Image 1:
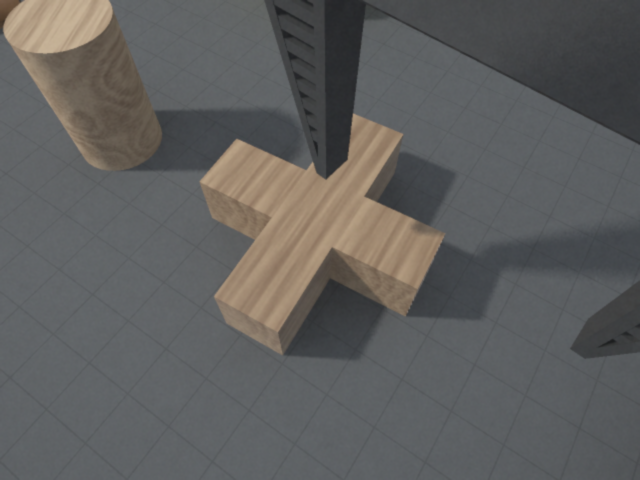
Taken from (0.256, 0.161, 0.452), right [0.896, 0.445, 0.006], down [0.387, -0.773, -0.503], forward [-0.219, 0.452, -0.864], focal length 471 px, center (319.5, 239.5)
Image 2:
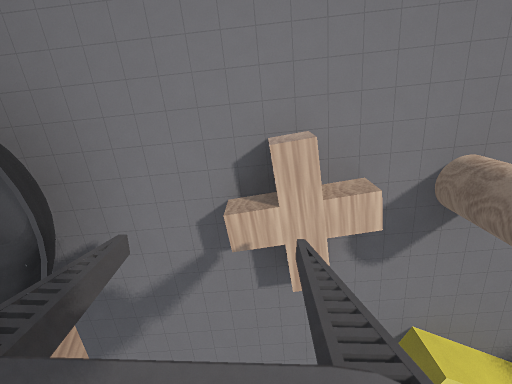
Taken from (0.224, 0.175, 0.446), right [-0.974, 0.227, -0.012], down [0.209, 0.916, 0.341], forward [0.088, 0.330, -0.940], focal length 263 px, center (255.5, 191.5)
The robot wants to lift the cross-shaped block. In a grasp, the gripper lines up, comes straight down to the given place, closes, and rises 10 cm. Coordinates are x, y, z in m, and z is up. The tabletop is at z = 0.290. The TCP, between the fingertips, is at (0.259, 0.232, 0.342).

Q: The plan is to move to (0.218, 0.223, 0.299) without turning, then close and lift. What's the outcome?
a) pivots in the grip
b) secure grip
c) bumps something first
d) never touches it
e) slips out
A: c

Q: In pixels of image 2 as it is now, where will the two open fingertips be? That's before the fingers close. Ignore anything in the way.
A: (222, 178) and (352, 182)

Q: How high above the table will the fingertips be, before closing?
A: 0.009 m

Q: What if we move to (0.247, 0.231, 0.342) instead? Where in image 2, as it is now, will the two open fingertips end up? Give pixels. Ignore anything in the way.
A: (151, 236) and (320, 240)

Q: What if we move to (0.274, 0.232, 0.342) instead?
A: (98, 250) and (264, 254)

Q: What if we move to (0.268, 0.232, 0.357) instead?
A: (90, 267) and (278, 272)

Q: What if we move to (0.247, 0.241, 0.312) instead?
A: (178, 225) and (311, 228)
